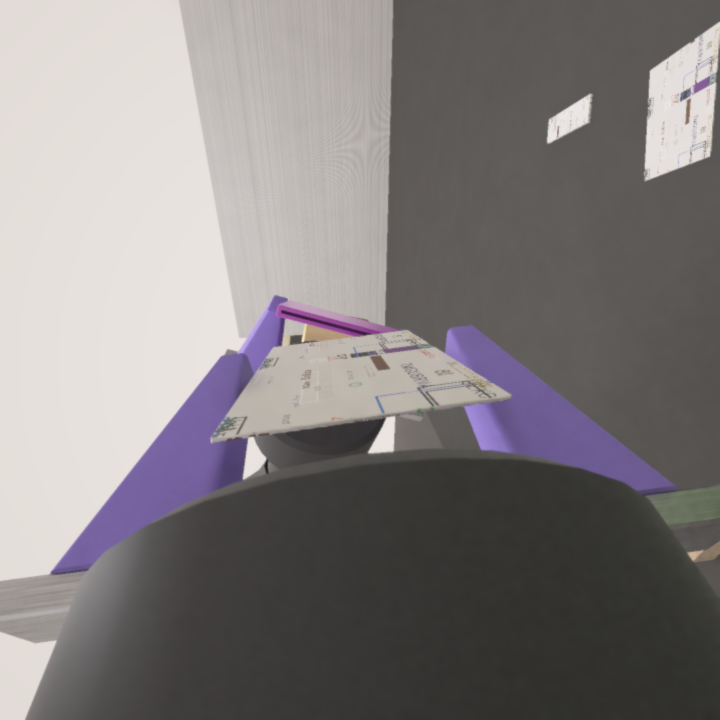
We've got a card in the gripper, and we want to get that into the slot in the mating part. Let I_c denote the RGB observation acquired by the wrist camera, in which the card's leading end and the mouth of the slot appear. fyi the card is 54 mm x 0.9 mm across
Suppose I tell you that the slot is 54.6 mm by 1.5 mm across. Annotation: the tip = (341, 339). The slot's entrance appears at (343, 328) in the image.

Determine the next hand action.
Tilt the card's back end 3° to the left, pivoting on its tip. Turn it 22° clockwise, as seen from its back end. Move the card 1 mm to the right and 3 mm toward the top of the picture. Then guide it straight in.
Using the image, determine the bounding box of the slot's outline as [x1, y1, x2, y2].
[282, 310, 402, 345]
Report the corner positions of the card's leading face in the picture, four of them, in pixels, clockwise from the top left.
(276, 346), (403, 330), (404, 332), (277, 349)
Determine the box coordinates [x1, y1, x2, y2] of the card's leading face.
[276, 330, 404, 349]
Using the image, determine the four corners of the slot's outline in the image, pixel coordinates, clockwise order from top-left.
(283, 310), (402, 342), (401, 345), (282, 313)
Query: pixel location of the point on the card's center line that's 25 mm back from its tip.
(345, 351)
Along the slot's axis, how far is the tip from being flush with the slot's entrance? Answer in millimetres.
Unclear when looking along the axis: about 3 to 21 mm. A look from the side would help.
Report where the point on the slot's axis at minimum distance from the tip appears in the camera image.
(343, 331)
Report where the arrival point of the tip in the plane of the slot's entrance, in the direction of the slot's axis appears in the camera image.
(341, 335)
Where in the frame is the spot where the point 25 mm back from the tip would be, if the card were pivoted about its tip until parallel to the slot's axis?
(341, 350)
